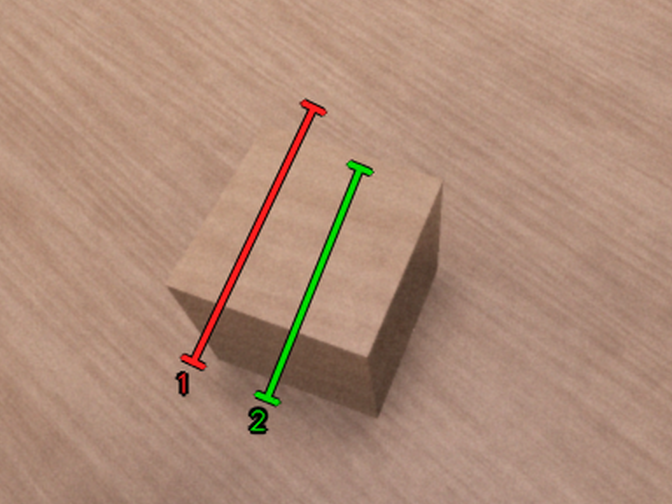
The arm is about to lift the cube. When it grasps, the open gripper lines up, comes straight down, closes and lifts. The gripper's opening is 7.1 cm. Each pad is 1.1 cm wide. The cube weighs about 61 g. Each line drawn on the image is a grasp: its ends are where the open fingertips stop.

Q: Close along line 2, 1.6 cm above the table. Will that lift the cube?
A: Yes
